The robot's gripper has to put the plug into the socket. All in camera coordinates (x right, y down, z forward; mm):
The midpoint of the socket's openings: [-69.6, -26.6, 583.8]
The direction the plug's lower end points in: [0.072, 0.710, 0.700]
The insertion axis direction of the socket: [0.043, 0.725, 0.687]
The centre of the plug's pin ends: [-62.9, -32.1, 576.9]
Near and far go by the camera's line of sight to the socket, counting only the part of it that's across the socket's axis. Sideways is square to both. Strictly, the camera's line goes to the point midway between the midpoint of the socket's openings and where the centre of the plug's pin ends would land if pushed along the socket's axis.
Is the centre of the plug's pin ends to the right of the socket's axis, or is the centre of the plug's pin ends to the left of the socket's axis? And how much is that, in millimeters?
right, 6.7 mm
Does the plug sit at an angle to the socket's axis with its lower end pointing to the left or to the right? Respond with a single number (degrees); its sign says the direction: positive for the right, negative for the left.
+2
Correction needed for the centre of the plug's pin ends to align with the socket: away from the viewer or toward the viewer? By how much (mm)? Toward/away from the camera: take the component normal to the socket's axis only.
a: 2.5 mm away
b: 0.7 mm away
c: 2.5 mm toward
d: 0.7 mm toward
a
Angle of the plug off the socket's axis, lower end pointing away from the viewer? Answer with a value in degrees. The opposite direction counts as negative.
+1
